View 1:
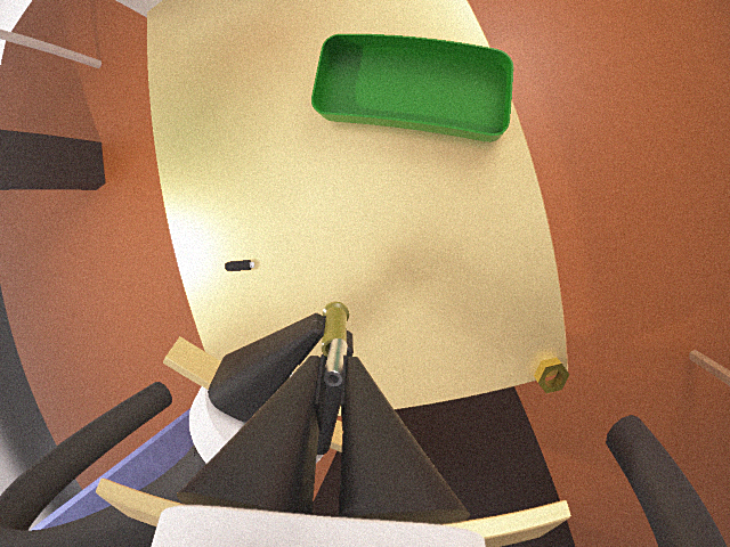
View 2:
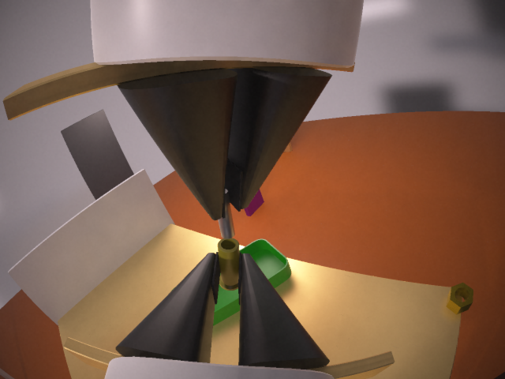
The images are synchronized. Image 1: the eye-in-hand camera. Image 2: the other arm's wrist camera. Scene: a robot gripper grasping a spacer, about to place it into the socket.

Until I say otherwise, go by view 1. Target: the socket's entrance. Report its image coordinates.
(333, 349)

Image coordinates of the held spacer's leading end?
(338, 345)

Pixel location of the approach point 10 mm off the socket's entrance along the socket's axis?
(332, 363)

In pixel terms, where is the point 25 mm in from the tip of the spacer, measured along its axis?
(333, 378)

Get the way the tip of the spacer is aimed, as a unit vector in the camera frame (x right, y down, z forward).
[0.03, -0.29, 0.96]

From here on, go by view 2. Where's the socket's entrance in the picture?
(228, 244)

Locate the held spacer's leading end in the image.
(228, 234)

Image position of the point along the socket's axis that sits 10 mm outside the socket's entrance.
(227, 229)

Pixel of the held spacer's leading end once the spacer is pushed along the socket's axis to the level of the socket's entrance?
(228, 238)

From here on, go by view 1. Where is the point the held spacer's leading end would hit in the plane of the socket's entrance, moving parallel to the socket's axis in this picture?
(338, 342)

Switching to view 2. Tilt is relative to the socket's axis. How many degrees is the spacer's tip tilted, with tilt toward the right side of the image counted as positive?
5.9°

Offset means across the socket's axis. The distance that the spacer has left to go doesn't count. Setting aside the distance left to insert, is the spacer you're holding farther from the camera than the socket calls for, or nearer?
Farther

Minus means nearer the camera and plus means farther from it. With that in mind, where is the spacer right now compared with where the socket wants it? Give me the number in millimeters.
+4.7 mm

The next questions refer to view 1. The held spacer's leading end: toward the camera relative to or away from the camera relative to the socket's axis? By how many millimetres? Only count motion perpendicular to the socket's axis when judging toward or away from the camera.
toward, 4.1 mm

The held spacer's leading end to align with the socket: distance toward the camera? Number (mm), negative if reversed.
-4.1
